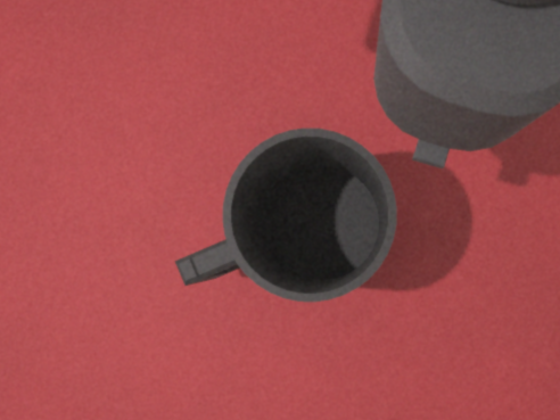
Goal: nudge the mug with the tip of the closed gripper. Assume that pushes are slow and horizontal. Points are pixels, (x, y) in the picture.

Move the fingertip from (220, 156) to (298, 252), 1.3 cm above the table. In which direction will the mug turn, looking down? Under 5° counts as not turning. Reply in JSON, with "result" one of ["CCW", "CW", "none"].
{"result": "CCW"}
